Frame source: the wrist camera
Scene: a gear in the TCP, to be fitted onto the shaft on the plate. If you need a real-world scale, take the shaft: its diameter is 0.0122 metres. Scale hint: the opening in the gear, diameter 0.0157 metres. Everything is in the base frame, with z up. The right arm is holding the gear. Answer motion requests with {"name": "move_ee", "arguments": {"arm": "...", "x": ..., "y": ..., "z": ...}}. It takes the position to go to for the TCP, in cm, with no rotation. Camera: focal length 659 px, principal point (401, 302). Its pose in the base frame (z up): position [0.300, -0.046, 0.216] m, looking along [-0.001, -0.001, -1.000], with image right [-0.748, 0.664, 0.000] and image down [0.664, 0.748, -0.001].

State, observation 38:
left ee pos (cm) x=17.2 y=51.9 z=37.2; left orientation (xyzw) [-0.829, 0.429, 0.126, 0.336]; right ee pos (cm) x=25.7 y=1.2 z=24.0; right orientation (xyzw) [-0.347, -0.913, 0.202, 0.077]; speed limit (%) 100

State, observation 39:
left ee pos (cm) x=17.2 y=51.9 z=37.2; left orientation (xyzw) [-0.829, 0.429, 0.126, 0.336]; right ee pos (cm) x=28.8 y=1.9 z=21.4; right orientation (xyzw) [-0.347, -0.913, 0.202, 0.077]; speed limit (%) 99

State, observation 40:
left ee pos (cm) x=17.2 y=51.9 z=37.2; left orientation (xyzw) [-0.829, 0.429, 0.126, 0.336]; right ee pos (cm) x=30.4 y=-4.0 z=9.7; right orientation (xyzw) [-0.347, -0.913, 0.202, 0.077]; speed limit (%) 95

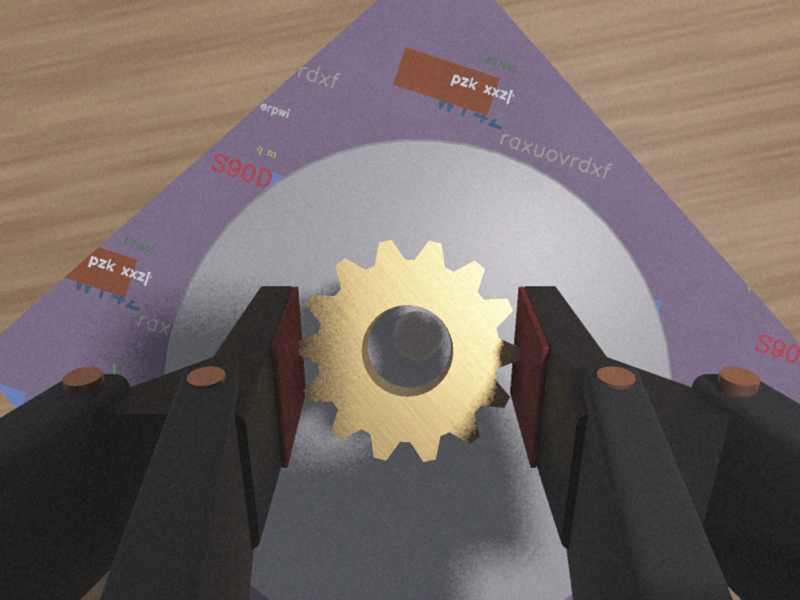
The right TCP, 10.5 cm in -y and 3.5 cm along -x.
{"name": "move_ee", "arguments": {"arm": "right", "x": 26.9, "y": -14.5, "z": 9.7}}
